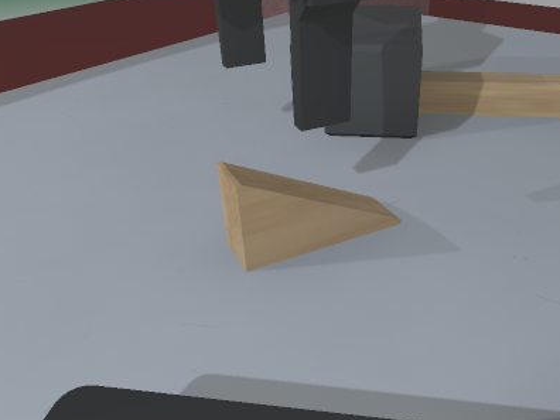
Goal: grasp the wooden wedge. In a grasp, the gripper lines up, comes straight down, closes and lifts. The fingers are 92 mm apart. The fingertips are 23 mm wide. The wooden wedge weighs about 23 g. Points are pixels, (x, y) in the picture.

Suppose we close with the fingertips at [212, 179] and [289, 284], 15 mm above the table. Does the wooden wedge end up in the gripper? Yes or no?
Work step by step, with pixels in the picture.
Way in: clear.
The fingers overlap it by 25 mm from their tips.
Width at the pads: 22 mm
Once gripped, the pads press on it head-on.
Weight: about 23 g
Center of mass: [292, 214], 21 mm horizontally from the middle of where it's gripped
The pads can hold that.
Answer: Yes
